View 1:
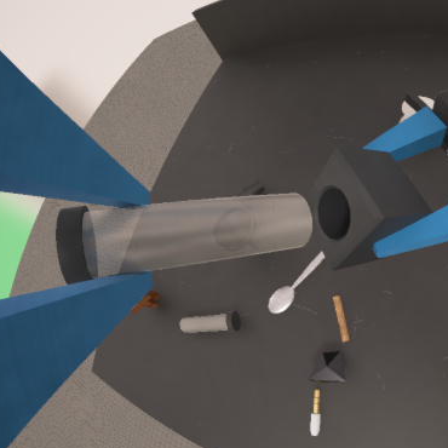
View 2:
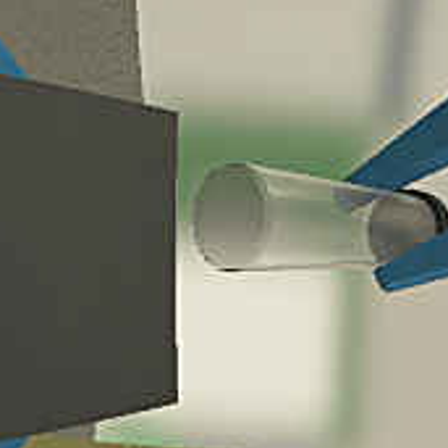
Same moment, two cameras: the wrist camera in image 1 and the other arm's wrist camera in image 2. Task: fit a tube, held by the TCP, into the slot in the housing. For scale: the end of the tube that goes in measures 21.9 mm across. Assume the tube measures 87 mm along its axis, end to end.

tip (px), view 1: [298, 220]
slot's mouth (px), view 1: [331, 214]
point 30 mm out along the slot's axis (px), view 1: [276, 219]
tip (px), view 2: [226, 217]
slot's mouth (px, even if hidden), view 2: [96, 251]
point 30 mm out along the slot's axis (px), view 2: [212, 252]
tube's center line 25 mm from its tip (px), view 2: [300, 222]
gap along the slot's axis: 25.7 mm
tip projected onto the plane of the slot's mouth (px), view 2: [124, 209]
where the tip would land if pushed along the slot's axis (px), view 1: [345, 215]
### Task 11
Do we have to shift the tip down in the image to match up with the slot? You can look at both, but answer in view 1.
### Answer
no
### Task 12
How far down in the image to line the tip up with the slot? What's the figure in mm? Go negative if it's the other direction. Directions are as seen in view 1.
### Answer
-1.2
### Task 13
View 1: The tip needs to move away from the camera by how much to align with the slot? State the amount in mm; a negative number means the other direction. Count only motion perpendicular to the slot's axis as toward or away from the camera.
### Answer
10.7
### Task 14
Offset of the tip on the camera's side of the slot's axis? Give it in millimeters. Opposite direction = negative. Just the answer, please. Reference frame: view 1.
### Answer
10.7
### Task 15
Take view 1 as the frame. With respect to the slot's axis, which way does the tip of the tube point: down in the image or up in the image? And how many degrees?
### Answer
0.2 degrees up
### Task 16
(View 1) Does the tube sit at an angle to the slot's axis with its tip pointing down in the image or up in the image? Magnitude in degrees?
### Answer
0.2 degrees up
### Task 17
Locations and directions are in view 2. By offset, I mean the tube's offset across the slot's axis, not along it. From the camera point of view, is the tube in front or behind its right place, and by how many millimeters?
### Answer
In front, 7.8 mm
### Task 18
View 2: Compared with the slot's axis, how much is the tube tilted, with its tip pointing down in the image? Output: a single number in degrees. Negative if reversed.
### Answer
0.1
